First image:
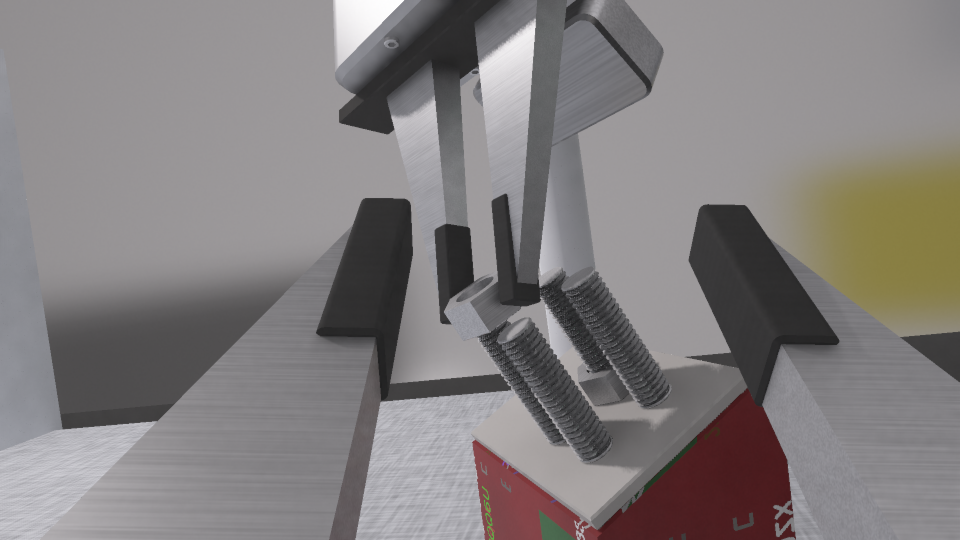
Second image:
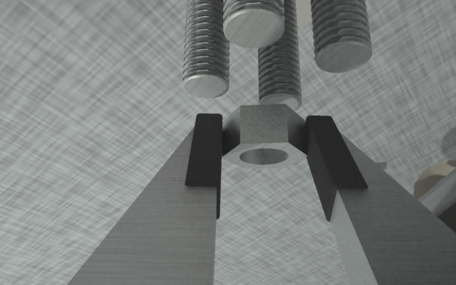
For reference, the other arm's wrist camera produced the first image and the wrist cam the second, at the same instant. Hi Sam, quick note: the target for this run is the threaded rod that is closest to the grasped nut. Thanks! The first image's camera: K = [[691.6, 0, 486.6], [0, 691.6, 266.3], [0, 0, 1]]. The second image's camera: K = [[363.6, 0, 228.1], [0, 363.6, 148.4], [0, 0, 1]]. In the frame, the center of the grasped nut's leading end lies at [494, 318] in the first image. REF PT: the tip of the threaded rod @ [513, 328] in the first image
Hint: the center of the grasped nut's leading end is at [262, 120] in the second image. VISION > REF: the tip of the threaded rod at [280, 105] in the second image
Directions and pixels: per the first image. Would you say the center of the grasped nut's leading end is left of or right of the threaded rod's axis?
Left

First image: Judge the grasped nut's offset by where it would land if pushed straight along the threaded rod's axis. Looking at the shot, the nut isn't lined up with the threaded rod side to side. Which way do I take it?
Right

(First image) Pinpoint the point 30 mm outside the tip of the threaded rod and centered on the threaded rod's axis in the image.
[453, 241]

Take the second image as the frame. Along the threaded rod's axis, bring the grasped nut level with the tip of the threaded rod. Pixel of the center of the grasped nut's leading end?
[262, 104]

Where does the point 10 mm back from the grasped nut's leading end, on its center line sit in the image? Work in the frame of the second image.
[264, 156]

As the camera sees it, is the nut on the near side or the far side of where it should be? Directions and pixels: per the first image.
the far side

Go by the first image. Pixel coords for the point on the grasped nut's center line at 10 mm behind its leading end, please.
[475, 289]

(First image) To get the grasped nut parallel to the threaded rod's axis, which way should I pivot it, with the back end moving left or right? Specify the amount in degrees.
Left, 1.3 degrees

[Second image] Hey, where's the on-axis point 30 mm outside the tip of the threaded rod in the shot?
[284, 216]

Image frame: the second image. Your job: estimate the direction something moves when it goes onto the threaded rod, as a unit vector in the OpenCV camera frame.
[0.01, -0.94, 0.33]

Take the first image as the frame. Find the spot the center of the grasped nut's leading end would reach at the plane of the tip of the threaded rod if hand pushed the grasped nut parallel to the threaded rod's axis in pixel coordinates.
[503, 331]

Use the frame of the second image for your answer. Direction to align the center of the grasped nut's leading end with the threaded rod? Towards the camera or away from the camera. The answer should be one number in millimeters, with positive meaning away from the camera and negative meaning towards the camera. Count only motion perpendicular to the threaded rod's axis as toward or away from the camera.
1

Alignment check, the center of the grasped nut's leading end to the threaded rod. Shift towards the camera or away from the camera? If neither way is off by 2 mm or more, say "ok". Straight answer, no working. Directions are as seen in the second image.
ok
